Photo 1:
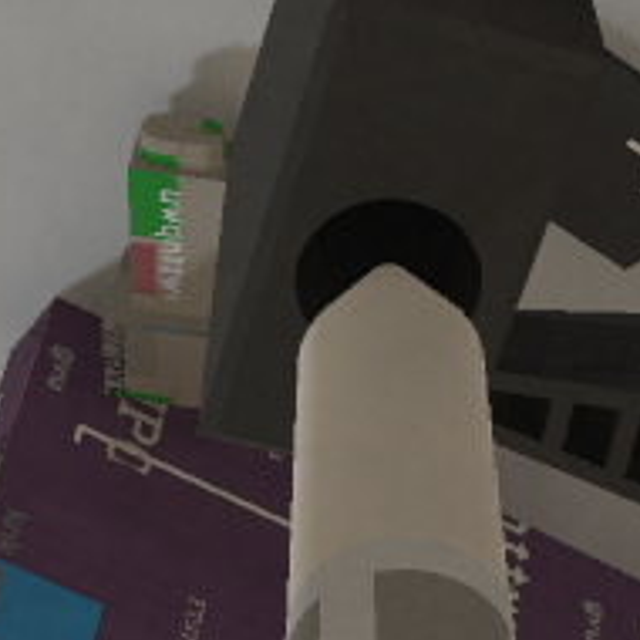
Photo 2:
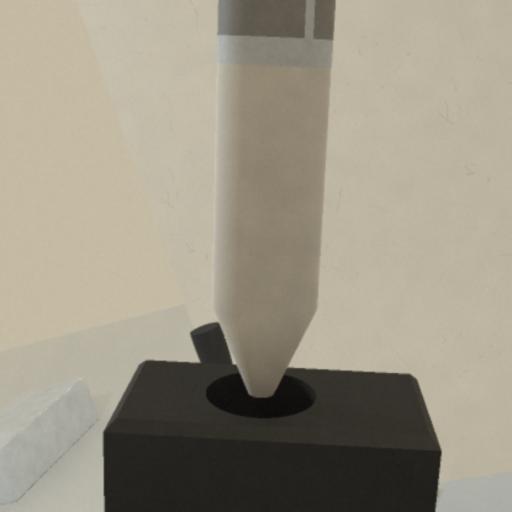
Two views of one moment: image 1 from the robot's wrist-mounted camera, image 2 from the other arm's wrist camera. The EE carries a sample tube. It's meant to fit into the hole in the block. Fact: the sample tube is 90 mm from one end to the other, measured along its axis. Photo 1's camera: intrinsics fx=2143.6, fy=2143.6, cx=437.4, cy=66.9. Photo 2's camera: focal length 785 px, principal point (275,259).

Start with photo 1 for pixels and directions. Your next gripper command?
It's lined up and straight, so push it straight in.
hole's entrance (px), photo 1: (388,282)
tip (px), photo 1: (388,283)
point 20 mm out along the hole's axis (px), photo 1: (392,414)
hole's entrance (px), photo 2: (261,393)
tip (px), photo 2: (261,392)
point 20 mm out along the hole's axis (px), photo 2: (266,256)
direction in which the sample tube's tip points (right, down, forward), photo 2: [-0.04, 0.97, 0.26]
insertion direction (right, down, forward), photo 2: [-0.04, 0.97, 0.26]
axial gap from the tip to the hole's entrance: 0.1 mm
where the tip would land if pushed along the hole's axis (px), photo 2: (261,393)
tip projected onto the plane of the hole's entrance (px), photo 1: (388,282)
